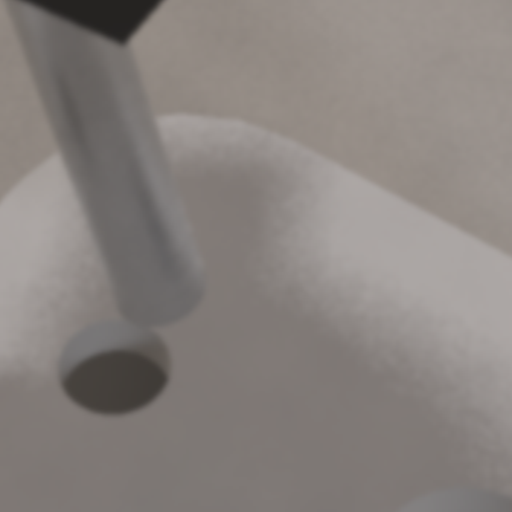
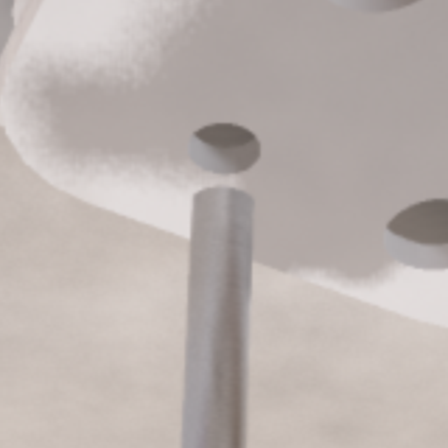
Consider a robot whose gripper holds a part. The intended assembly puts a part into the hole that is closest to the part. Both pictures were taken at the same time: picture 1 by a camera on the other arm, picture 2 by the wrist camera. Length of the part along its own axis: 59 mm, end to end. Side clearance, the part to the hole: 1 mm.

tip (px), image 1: (160, 288)
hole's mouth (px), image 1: (114, 366)
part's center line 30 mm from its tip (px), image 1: (78, 51)
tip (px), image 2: (223, 202)
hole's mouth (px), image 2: (224, 149)
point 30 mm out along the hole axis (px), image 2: (218, 335)
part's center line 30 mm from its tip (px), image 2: (214, 425)
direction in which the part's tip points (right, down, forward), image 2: [0.03, -0.97, 0.24]
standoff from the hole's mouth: 12.5 mm
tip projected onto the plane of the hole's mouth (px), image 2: (225, 127)
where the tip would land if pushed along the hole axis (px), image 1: (162, 372)
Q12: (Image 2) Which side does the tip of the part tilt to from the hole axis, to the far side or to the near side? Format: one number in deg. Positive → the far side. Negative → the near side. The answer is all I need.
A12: -11
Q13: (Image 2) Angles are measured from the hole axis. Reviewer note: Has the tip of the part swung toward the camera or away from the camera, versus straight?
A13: The tip has swung 11° toward the camera.
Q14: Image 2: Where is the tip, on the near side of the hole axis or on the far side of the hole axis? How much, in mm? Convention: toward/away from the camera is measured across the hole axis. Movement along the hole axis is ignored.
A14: near side, 4.2 mm
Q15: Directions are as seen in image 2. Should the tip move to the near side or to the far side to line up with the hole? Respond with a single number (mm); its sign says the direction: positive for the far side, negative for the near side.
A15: 4.2
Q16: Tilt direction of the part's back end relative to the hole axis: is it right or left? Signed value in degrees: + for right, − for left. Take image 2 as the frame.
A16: 0
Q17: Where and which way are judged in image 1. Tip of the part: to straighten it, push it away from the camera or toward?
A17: Away
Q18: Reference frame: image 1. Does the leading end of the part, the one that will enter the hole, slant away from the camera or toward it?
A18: toward
